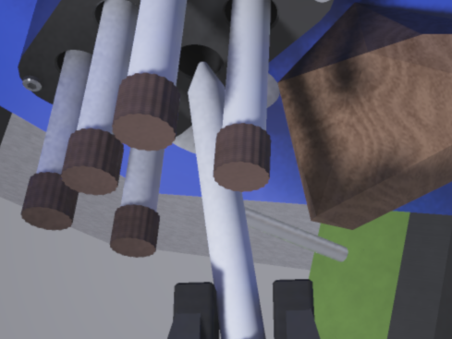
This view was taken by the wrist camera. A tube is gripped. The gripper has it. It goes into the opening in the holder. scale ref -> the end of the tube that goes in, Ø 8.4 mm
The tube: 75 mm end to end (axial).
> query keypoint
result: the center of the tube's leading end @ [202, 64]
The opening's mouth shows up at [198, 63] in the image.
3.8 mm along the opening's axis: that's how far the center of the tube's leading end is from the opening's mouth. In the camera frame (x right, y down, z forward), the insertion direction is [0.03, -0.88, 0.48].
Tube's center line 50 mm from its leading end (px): [232, 266]
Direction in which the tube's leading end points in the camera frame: [-0.16, -0.90, 0.40]
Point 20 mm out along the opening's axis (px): [190, 130]
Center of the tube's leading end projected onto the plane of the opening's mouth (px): [204, 52]
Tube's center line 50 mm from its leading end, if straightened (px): [182, 262]

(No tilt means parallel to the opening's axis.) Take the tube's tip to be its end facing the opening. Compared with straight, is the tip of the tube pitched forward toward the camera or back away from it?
The tip is pitched forward toward the camera.

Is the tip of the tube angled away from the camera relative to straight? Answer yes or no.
no

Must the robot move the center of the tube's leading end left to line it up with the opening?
Yes

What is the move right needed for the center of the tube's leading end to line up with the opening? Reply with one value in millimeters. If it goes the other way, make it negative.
-1

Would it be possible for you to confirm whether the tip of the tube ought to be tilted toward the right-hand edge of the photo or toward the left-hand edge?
It ought to be tilted toward the right-hand edge.

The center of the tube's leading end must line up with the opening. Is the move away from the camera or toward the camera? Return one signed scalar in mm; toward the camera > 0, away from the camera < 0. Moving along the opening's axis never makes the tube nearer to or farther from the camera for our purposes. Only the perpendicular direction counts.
-4

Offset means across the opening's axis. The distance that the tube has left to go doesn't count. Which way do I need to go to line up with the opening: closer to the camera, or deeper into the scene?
Deeper into the scene.
